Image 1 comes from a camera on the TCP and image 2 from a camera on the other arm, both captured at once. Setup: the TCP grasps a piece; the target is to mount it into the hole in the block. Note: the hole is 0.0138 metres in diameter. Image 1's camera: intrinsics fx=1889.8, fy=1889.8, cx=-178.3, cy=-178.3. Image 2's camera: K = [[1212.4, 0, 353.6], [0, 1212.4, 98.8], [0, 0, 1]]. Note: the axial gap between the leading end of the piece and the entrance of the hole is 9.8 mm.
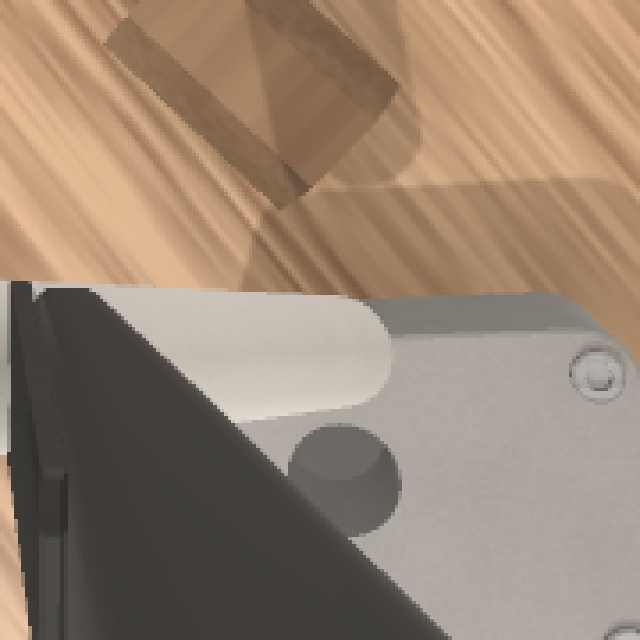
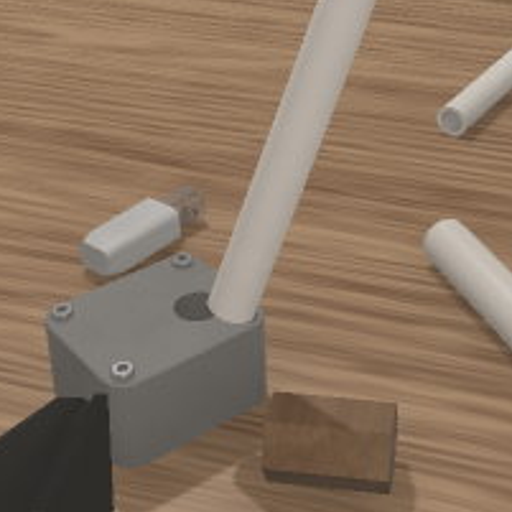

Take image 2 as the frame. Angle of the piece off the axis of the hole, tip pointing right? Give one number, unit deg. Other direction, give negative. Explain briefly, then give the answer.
Tip at [231, 307]
50 mm back along its center line: [290, 149]
If it were straight, that would be at [222, 143]
The difference has a component of 67.7 px right
At about 4.0 px/mm, that's 67.7 / 4.0 = 16.9 mm
Its tail end leans asin(16.9 / 50) = 20° that way, so its tip points left
Answer: -20
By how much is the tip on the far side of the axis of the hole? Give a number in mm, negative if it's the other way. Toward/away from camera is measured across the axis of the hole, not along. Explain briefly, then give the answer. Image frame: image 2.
Image 2: tip at [231, 307], hole at [198, 306]
Image 1: tip at [337, 351], hole at [343, 480]
Let g be the gap along the axis, d the offset away from image 2's camera, and s the offset to the right in image 2
s ≈ 9.0 mm
In image 2 it looks -1.2 mm out along the axis: 0.81 g + 0.59 d - 0.01 s = -1.2
In image 1 it looks 2.4 mm across the axis (right is positive): -0.62 d - 0.79 s = 2.4
Solving: g = 9.8 mm, d = -15.3 mm
Answer: -15.3
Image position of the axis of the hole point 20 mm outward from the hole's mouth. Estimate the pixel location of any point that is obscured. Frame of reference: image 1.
[353, 526]
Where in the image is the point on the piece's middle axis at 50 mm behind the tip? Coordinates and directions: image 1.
[202, 357]
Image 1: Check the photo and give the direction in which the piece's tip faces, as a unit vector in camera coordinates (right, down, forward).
[0.50, 0.22, 0.84]
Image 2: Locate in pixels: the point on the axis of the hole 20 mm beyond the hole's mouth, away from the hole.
[194, 246]
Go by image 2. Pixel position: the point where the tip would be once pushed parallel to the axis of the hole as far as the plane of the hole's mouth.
[232, 337]
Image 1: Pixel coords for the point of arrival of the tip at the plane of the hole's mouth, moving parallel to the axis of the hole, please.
[333, 335]
